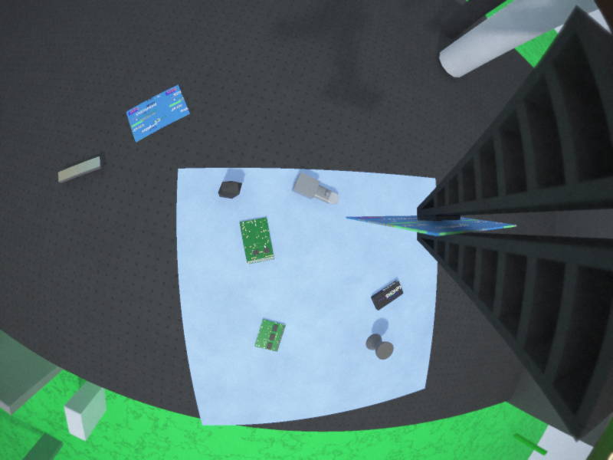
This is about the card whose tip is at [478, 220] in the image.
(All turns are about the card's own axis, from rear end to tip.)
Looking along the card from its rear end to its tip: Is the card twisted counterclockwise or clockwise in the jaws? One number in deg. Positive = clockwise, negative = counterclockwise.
7
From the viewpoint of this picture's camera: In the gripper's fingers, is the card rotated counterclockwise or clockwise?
clockwise
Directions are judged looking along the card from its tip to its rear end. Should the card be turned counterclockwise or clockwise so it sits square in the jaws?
clockwise
